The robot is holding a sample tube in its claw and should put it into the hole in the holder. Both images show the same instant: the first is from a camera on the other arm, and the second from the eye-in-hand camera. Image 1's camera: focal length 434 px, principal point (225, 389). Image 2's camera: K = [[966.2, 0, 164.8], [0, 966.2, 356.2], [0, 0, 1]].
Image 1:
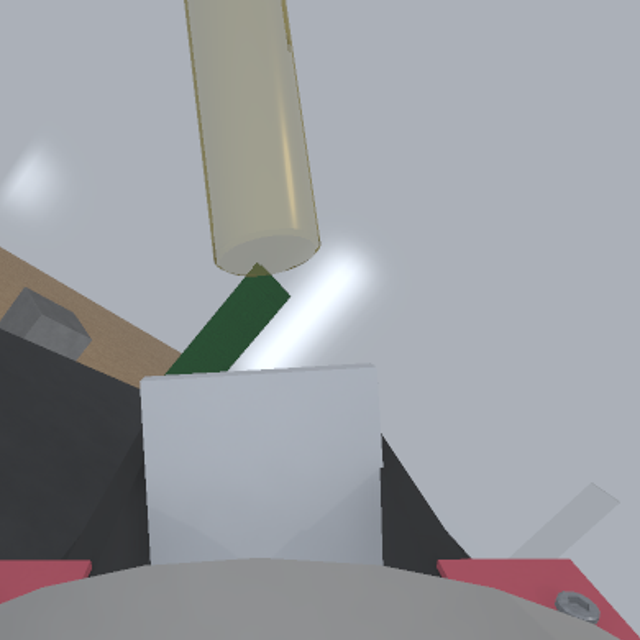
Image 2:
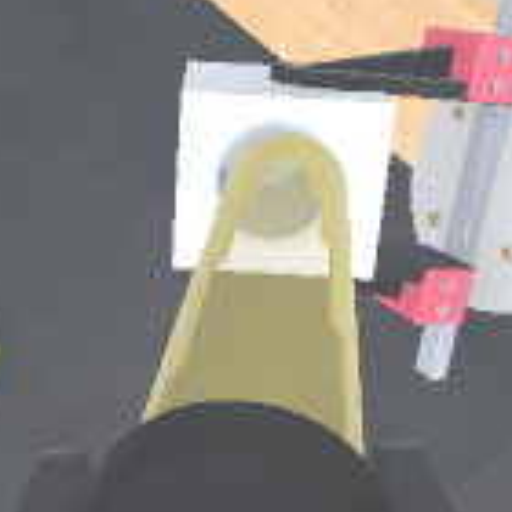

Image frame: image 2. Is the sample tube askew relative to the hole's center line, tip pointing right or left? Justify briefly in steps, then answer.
Tip at (286, 193)
50 mm back along its center line: (274, 272)
If it were straight, that would be at (305, 261)
The difference has a component of 29.7 px left
At about 5.66 px/mm, that's 29.7 / 5.66 = 5.2 mm
Its rear end leans asin(5.2 / 50) = 6° that way, so its tip points right
Answer: Right
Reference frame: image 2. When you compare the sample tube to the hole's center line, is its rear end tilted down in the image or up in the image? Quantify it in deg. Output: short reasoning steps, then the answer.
Tip at (286, 193)
50 mm back along its center line: (274, 272)
If it were straight, that would be at (305, 261)
The difference has a component of 12.8 px down in the image
At about 5.39 px/mm, that's 12.8 / 5.39 = 2.4 mm
Its rear end leans asin(2.4 / 50) = 3° that way, so its tip points up in the image
Answer: 3 deg down
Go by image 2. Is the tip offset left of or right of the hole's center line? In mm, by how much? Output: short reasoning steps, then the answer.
Tip at (286, 193), hole at (273, 186)
Gap along the axis ≈ 29.7 mm
Pushed straight in, it lands at (278, 164)
Its miss has a component of 3.4 px right
Scale that way ≈ 3.96 px/mm
Offset = 3.4 / 3.96 = 0.9 mm
Answer: 0.9 mm right
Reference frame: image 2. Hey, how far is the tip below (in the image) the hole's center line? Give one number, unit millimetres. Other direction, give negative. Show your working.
Tip at (286, 193), hole at (273, 186)
Gap along the axis ≈ 29.7 mm
Pushed straight in, it lands at (278, 164)
Its miss has a component of 21.7 px up in the image
Scale that way ≈ 3.92 px/mm
Offset = 21.7 / 3.92 = 5.5 mm
Answer: -5.5
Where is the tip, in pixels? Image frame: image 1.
(267, 257)
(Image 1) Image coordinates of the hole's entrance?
(252, 374)
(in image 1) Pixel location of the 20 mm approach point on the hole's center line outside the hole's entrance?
(247, 297)
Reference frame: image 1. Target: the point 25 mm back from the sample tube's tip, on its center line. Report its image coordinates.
(255, 166)
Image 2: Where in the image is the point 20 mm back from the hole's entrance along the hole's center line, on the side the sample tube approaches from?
(278, 206)
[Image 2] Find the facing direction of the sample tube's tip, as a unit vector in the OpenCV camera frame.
[0.15, -0.43, 0.89]
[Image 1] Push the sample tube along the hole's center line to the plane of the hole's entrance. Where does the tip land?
(274, 373)
